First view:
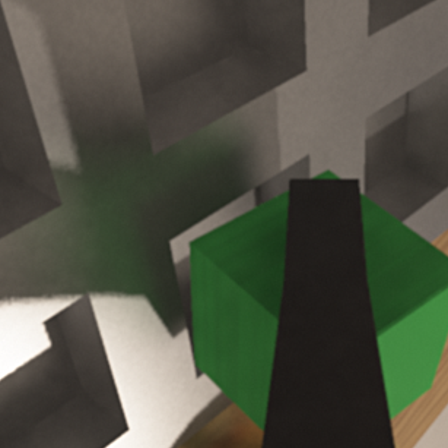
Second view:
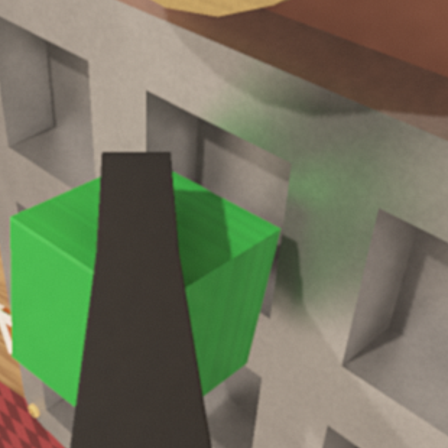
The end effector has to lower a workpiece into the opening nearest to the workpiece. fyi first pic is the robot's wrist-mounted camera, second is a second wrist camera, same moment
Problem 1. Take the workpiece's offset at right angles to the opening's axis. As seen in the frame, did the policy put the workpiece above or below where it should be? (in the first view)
Above

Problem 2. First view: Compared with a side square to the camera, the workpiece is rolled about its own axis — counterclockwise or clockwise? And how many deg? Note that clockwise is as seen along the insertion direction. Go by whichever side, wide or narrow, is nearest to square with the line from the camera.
34.6 degrees clockwise

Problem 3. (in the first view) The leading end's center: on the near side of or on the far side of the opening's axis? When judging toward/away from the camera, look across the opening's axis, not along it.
near side

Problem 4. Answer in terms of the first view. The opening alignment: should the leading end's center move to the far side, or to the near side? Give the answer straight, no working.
far side

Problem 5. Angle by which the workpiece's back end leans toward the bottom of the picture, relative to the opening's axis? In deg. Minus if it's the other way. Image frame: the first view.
7.9

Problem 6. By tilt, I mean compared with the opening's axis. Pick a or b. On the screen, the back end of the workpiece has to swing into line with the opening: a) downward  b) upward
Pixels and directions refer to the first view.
b

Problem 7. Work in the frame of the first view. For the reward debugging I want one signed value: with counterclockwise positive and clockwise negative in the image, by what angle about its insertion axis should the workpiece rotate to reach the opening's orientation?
1.7°

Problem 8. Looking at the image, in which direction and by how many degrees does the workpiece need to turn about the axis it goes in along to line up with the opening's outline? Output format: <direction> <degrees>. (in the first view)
counterclockwise 1.7

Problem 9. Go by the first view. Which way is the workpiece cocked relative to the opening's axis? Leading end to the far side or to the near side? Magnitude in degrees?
2.5 degrees to the near side
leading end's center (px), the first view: (258, 268)
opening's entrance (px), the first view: (251, 268)
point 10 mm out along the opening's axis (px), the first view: (293, 294)
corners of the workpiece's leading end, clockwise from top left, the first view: (187, 240), (327, 168), (312, 289), (193, 363)
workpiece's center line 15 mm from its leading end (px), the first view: (321, 321)
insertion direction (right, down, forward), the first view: [-0.74, -0.46, 0.48]
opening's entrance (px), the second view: (208, 206)
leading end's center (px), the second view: (198, 260)
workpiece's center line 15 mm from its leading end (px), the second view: (138, 296)
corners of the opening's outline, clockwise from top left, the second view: (145, 89), (291, 163), (270, 319), (146, 237)
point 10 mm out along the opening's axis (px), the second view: (166, 230)
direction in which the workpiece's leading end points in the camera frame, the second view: [0.68, -0.41, 0.60]
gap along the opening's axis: 6.1 mm
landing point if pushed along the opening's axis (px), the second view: (223, 244)
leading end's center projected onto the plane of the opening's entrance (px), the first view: (232, 252)

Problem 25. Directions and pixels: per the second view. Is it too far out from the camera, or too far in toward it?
Too far out from the camera, 2.0 mm.

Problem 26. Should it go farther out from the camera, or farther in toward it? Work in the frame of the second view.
Farther in toward the camera, 2.0 mm.
